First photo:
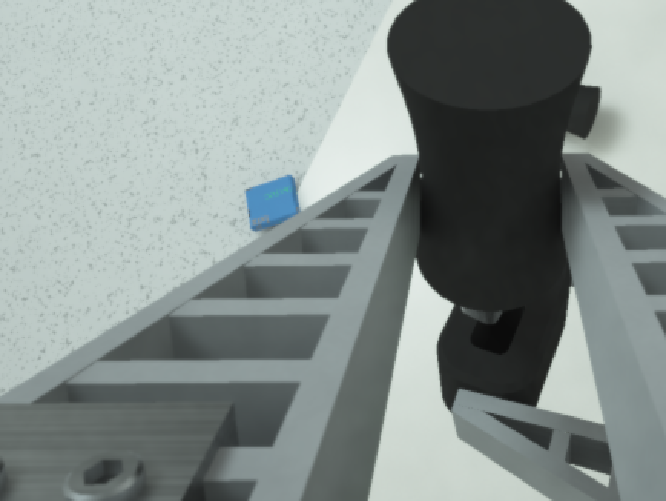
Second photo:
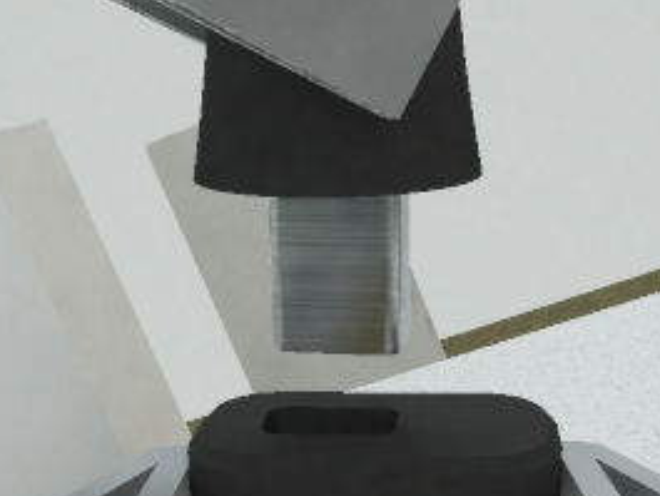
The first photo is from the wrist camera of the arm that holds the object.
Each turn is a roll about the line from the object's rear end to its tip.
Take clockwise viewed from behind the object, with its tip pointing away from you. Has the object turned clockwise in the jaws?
yes

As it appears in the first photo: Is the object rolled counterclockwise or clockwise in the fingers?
clockwise

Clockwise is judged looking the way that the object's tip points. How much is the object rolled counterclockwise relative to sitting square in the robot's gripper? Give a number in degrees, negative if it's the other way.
-29.4

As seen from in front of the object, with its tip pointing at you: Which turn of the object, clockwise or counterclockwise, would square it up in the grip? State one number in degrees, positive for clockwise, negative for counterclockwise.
29.4
